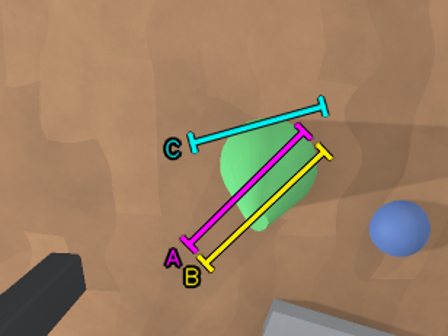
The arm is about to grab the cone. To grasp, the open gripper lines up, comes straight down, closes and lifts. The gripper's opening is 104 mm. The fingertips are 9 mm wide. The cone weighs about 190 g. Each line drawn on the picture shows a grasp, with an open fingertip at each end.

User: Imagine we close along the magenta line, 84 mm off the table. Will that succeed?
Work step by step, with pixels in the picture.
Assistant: Open fingertips: (189, 244) and (303, 131)
Way in: clear.
The fingers overlap it by 8 mm from their tips.
They meet a corner or a slope.
That's too steep for friction to hold.
Answer: No.
